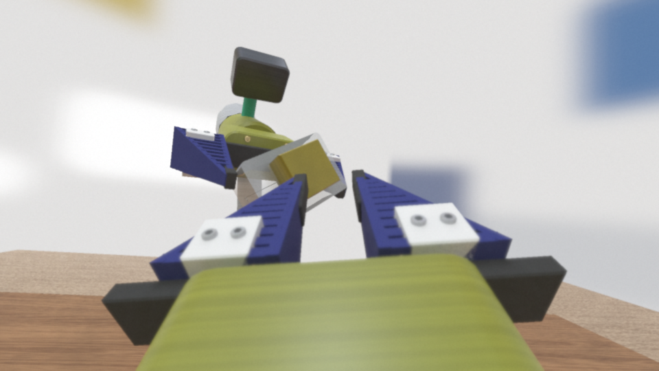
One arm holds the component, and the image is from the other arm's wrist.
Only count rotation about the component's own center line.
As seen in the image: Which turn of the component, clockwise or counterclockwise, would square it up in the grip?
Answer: Clockwise
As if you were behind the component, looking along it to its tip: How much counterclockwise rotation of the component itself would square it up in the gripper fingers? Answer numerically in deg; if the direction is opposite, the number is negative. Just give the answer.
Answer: 31
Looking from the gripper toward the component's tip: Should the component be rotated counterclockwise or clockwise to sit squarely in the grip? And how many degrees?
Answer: Counterclockwise, 31 degrees
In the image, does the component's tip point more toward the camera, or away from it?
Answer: Toward
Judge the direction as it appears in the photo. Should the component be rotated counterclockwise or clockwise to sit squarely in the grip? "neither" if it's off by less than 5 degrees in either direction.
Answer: Clockwise
